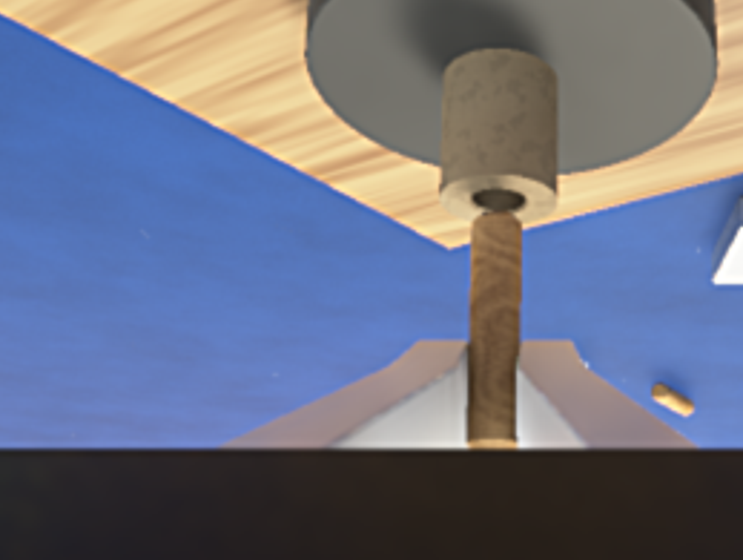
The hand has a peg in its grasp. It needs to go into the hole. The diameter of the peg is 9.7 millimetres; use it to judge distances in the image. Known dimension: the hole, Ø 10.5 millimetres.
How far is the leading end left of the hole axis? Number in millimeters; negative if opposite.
0.3
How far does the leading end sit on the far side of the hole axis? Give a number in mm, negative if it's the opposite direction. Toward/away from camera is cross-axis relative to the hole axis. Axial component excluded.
-0.1
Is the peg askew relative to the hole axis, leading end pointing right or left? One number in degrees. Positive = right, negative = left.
0
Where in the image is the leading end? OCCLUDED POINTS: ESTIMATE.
[497, 217]
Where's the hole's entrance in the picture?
[499, 202]
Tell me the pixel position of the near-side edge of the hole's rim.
[499, 189]
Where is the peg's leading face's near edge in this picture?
[497, 210]
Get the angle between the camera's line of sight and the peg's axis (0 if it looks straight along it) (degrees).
66°
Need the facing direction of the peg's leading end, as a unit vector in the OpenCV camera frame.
[0.00, -0.98, 0.22]
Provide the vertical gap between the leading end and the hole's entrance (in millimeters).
3.3 mm
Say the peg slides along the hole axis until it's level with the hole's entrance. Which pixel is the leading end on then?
[497, 201]
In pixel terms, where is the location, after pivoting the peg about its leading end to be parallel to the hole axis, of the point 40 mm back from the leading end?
[493, 422]
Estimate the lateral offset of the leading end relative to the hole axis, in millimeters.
0.3 mm
